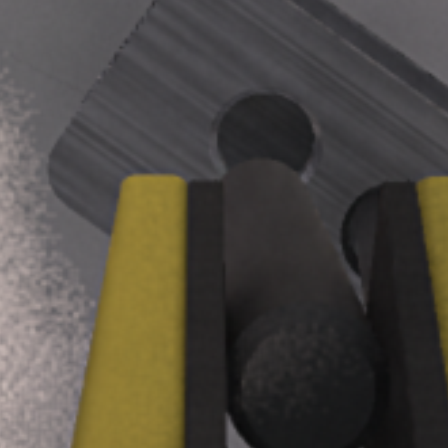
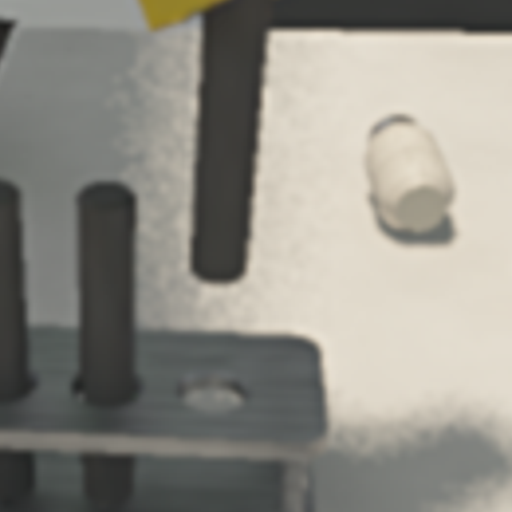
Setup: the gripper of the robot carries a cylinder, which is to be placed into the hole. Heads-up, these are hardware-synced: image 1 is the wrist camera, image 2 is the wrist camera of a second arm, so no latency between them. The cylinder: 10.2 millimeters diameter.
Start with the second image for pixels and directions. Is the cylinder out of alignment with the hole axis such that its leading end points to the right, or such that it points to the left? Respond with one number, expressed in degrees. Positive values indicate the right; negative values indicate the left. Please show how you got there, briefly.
Leading end at (218, 272)
30 mm back along its center line: (229, 116)
If it were straight, that would be at (226, 105)
The difference has a component of 3.1 px to the right
At about 6.4 px/mm, that's 3.1 / 6.4 = 0.5 mm
Its back end leans asin(0.5 / 30) = 1° that way, so its leading end points to the left
Answer: -1
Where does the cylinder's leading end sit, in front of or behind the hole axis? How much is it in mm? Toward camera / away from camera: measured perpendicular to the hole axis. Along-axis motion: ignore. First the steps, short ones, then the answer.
The second image: leading end at (218, 272), hole at (214, 390)
The first image: leading end at (260, 206), hole at (265, 143)
Let g be the gap along the axis, d the offset away from the second image's camera, and s the offset to the right in the second image
s ≈ -0.3 mm
In the second image it looks 20.3 mm out along the axis: 0.83 g + 0.56 d = 20.3
In the first image it looks 6.5 mm out along the axis: 0.24 g + 0.81 d - 0.53 s = 6.5
Solving: g = 24.0 mm, d = 0.7 mm
Answer: 0.7 mm behind
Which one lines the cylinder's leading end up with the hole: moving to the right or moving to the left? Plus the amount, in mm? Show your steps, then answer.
Leading end at (218, 272), hole at (214, 390)
Gap along the axis ≈ 24.1 mm
Pushed straight in, it lands at (212, 388)
Its miss has a component of 1.8 px to the left
Scale that way ≈ 5.5 px/mm
Offset = 1.8 / 5.5 = 0.3 mm
Answer: 0.3 mm right
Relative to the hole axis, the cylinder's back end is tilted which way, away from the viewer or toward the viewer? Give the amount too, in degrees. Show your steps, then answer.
Leading end at (218, 272)
30 mm back along its center line: (229, 116)
If it were straight, that would be at (226, 105)
The difference has a component of 9.5 px toward the viewer
At about 2.48 px/mm, that's 9.5 / 2.48 = 3.8 mm
Its back end leans asin(3.8 / 30) = 7° that way, so its leading end points away from the viewer
Answer: 7° toward
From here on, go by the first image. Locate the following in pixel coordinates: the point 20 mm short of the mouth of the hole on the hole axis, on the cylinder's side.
(262, 188)
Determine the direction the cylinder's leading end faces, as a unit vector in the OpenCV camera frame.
[-0.02, -0.01, 1.00]
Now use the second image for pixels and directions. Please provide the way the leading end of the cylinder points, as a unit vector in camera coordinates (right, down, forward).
[0.02, 0.72, 0.69]
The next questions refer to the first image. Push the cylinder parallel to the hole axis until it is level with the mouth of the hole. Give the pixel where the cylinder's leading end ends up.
(264, 149)
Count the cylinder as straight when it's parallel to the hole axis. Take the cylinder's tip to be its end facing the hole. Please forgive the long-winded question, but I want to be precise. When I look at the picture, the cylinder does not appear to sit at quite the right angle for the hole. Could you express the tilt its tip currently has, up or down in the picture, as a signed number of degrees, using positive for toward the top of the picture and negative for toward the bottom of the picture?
-6°
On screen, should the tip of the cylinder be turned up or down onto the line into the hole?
up
